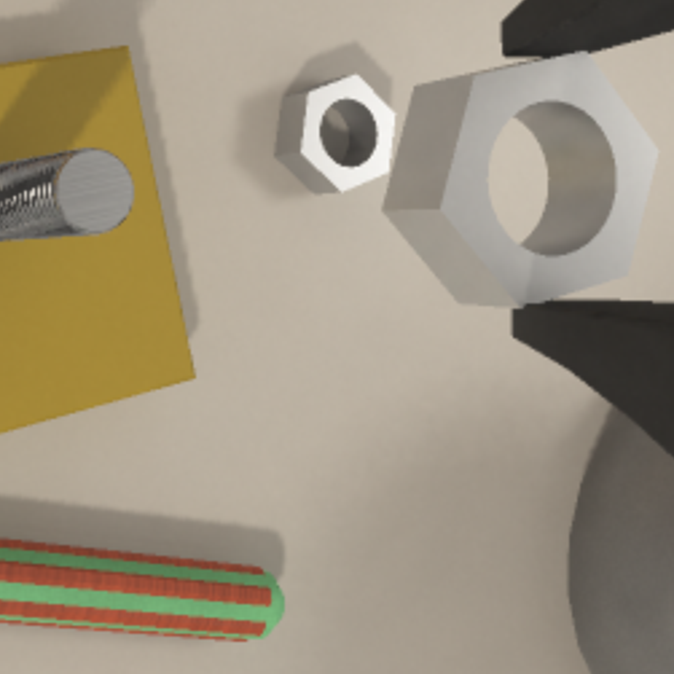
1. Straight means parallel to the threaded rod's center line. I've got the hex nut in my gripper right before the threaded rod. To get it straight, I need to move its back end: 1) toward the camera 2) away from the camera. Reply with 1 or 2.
2
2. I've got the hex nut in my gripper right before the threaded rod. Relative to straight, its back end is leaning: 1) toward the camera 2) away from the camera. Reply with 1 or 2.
1
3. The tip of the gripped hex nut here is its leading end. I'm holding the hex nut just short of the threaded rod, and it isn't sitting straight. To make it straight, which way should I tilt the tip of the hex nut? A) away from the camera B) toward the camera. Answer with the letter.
B
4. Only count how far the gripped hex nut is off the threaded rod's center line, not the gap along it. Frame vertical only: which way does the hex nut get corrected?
Toward the top
